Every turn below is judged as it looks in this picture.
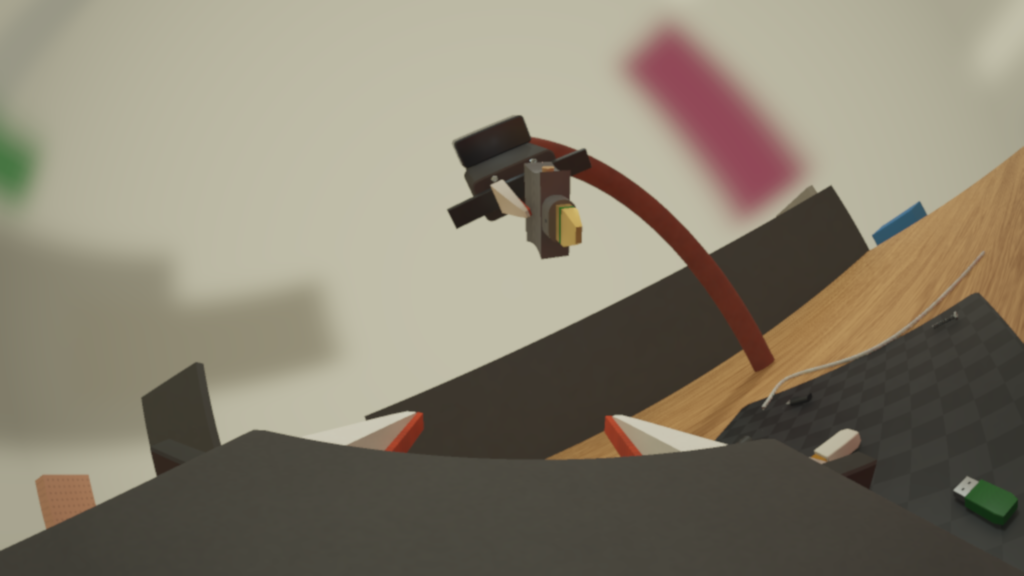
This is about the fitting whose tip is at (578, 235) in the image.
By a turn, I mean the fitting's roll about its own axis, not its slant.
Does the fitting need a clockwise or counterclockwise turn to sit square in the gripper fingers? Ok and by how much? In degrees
counterclockwise, 20 degrees
